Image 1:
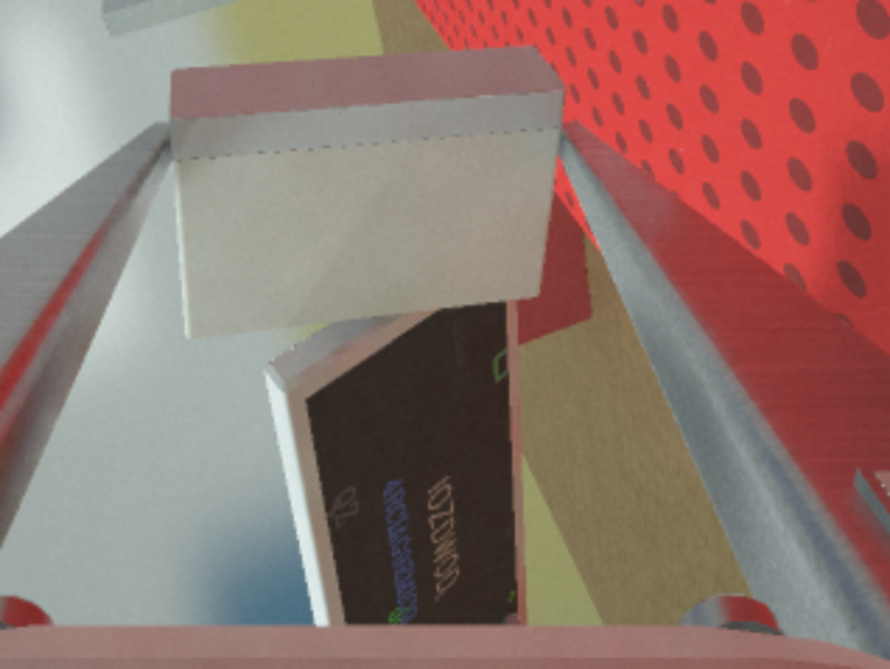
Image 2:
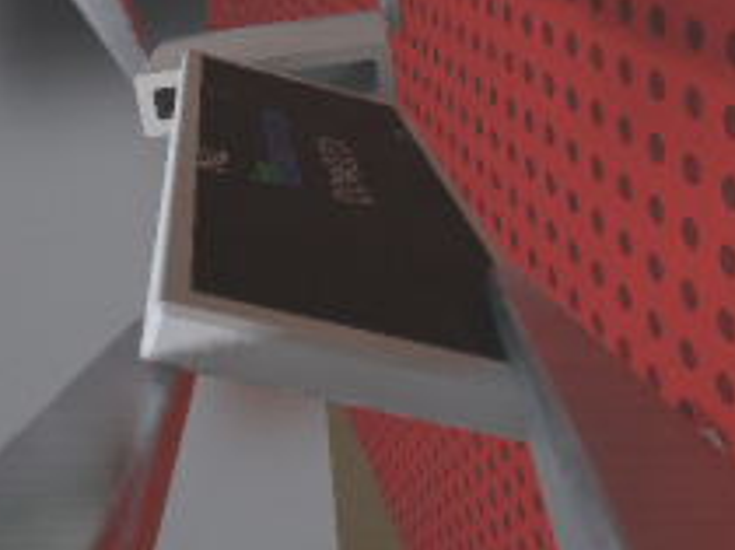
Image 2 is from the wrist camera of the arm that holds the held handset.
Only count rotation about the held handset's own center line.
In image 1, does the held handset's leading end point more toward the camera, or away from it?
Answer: toward

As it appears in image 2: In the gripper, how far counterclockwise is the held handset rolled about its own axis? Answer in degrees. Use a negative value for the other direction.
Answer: -18
